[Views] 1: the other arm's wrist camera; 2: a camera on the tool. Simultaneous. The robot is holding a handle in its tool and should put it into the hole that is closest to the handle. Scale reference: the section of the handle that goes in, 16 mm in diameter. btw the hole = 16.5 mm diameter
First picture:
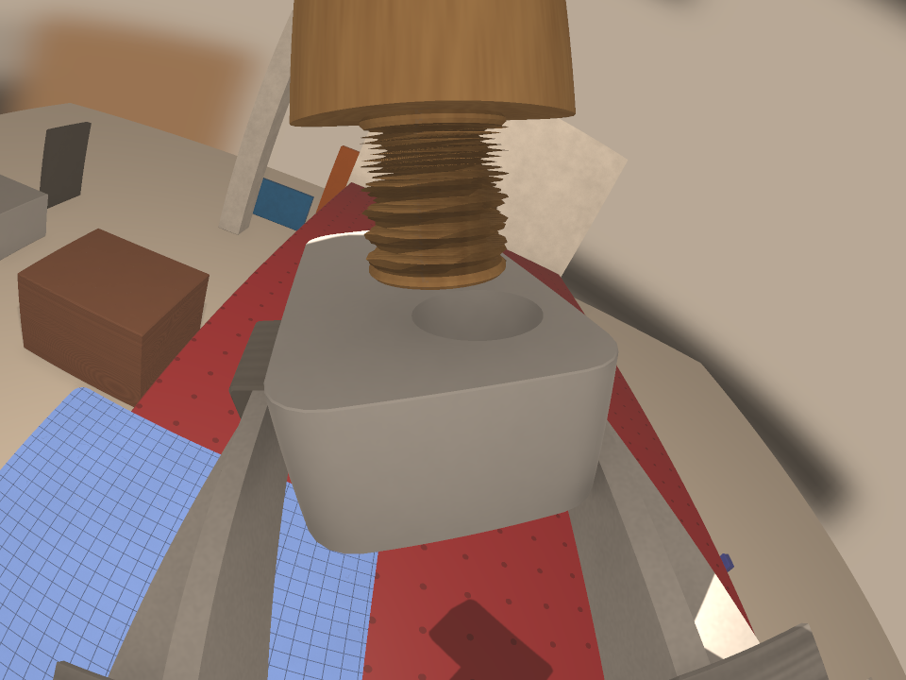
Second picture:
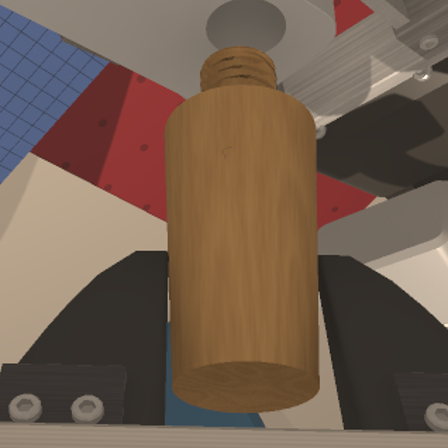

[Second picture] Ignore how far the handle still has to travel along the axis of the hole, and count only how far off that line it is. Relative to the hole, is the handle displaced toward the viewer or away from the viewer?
Away from the viewer

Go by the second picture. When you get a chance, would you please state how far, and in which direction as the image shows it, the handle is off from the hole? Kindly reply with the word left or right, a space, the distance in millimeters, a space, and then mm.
left 1.9 mm

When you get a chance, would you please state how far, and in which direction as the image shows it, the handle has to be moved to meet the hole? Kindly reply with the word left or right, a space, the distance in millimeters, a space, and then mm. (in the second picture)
right 1.9 mm

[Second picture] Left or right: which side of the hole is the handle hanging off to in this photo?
left
